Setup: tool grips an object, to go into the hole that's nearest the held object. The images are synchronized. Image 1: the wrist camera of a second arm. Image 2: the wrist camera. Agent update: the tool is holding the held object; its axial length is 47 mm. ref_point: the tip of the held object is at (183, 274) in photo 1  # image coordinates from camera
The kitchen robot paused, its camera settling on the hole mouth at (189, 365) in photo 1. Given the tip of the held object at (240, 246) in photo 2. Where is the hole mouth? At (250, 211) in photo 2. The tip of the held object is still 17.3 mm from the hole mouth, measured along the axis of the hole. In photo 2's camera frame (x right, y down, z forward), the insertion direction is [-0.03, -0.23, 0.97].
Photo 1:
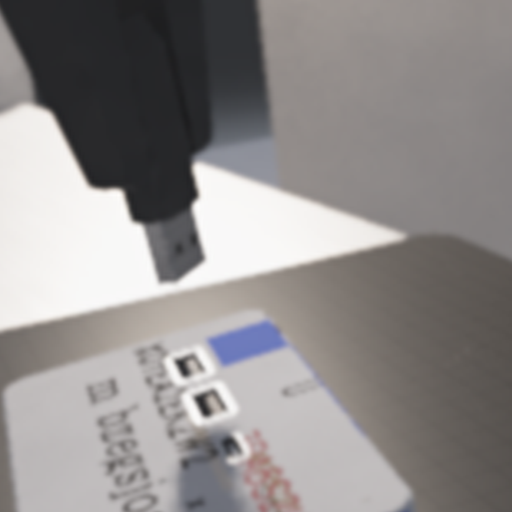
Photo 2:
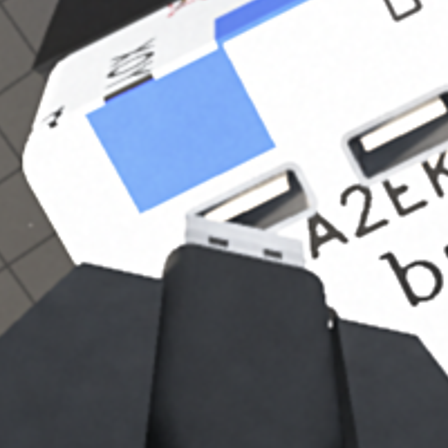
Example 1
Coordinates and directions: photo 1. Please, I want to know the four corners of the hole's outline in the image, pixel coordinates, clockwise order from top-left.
(169, 358), (196, 350), (209, 372), (181, 381)

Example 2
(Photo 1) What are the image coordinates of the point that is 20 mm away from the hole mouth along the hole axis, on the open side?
(162, 265)

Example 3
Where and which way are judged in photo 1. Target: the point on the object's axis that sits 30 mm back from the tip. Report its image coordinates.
(141, 115)

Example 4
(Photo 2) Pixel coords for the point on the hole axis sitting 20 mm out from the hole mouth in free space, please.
(257, 283)

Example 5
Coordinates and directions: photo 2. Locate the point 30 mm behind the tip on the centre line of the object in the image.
(238, 391)

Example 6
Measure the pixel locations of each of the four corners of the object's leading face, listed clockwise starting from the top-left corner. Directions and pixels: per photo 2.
(185, 212), (305, 238), (294, 280), (175, 254)

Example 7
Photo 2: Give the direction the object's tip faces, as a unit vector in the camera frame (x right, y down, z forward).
[0.00, -0.25, 0.97]

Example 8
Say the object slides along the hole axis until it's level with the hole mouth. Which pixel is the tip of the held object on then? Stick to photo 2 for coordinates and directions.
(236, 187)

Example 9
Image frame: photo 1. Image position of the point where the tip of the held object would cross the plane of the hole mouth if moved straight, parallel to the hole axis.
(205, 360)

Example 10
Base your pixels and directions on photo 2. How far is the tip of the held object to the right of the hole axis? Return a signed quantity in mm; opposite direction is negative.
-1.4

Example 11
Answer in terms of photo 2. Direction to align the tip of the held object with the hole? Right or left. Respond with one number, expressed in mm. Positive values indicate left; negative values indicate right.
-1.4

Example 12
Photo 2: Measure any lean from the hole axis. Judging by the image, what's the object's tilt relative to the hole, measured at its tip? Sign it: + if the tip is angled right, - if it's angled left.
2°

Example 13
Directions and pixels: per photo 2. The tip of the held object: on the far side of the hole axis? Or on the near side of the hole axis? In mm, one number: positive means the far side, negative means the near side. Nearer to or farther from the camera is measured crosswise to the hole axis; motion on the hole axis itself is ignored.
-2.9

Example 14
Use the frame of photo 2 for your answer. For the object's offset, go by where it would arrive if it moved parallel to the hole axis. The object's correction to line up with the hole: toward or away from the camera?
Away

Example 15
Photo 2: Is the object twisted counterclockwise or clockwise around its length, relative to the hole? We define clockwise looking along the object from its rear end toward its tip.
clockwise

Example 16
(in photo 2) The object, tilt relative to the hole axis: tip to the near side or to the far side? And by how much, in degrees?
near side, 1°

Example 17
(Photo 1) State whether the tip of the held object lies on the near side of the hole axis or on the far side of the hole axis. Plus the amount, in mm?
far side, 0.5 mm
